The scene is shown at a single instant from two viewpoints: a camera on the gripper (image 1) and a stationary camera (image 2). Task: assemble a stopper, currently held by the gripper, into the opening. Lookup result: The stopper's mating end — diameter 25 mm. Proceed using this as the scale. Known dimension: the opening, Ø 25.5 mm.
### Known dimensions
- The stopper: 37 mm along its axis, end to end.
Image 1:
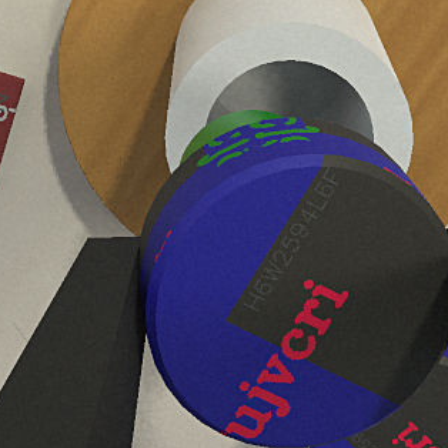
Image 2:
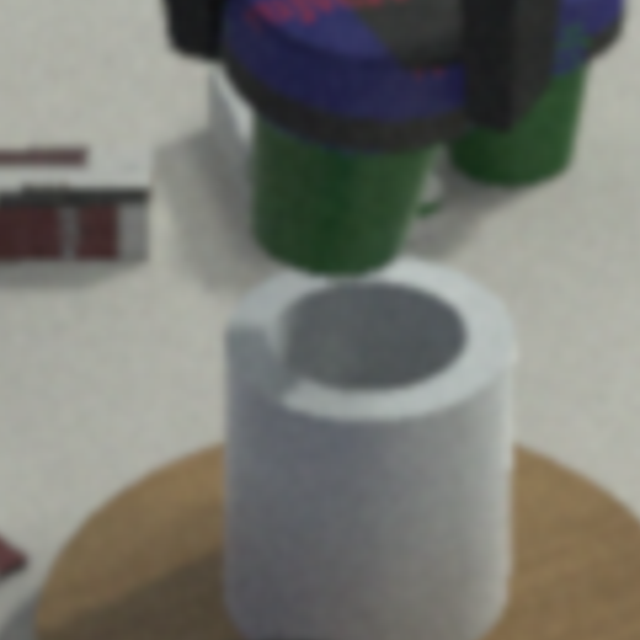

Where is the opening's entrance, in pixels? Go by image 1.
(288, 140)

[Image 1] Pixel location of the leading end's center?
(248, 178)

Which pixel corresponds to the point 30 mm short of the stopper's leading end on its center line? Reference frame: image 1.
(294, 280)

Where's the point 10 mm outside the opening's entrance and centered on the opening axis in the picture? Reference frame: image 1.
(292, 168)

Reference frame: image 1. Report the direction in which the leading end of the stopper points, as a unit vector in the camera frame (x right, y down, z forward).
[-0.13, -0.20, 0.97]

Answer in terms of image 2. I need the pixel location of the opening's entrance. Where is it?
(369, 335)

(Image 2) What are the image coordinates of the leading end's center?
(326, 232)

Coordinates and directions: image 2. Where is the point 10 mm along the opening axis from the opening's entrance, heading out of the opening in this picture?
(370, 267)

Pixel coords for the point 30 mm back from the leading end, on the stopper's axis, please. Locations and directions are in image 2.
(364, 33)

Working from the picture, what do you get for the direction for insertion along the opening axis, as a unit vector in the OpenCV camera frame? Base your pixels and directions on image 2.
[-0.03, 0.95, 0.33]

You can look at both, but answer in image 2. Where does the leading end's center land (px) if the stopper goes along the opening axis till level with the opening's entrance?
(326, 322)

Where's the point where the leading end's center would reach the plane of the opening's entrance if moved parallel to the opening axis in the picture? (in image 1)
(246, 140)

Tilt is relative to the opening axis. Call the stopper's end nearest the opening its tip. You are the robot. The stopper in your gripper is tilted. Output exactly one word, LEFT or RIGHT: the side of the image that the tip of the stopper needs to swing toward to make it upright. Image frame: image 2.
RIGHT

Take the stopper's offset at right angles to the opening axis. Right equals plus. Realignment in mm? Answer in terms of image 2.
6 mm

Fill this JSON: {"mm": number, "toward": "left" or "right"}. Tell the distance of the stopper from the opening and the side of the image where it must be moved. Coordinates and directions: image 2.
{"mm": 6, "toward": "right"}

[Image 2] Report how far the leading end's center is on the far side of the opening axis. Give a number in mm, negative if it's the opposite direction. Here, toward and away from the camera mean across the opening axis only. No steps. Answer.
3

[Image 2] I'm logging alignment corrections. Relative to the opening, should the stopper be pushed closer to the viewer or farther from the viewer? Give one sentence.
It should be pushed closer to the viewer.

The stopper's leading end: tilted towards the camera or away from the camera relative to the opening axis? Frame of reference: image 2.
away
